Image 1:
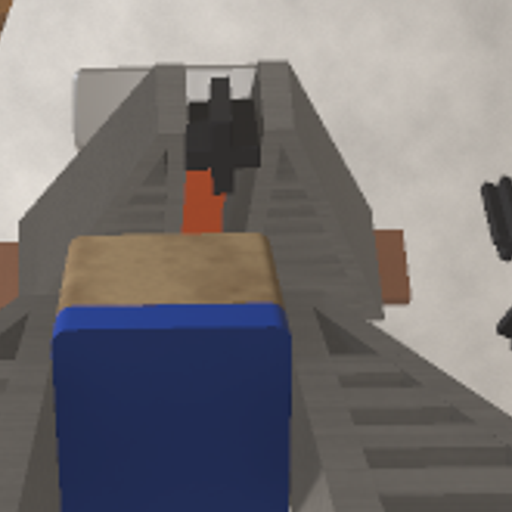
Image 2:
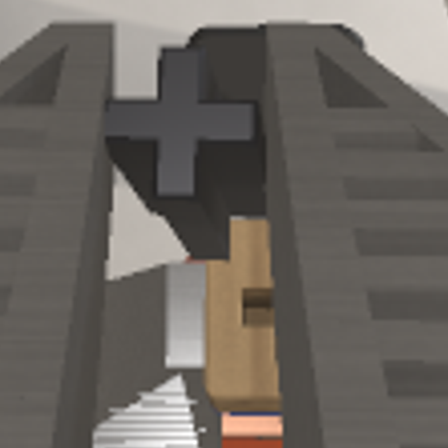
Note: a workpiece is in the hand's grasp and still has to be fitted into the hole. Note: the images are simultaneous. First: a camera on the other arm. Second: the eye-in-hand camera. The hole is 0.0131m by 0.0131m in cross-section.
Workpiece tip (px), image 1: [222, 159]
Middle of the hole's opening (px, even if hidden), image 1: [170, 323]
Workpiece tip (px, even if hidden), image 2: [213, 198]
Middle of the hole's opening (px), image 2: [293, 306]
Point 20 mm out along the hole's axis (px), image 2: [296, 280]
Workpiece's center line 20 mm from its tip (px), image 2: [196, 160]
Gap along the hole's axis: 54.2 mm
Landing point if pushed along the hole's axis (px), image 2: [225, 290]
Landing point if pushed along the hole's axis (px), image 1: [245, 306]
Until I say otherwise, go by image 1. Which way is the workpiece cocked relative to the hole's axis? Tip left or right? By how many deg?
Left, 2°
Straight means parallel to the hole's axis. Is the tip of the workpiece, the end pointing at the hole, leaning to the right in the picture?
No
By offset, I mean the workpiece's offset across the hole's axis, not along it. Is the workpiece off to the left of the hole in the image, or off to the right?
It's off to the right.
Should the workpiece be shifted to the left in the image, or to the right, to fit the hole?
It should be shifted to the left.
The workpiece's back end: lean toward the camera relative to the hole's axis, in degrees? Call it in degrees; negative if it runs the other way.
-3
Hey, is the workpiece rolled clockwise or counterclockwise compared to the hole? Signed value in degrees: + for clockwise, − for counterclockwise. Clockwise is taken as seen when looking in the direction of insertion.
2
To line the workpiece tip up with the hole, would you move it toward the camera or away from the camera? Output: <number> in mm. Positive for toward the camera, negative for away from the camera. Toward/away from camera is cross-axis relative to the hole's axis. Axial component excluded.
-1.5
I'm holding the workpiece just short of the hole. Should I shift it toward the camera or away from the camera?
I should shift it away from the camera.
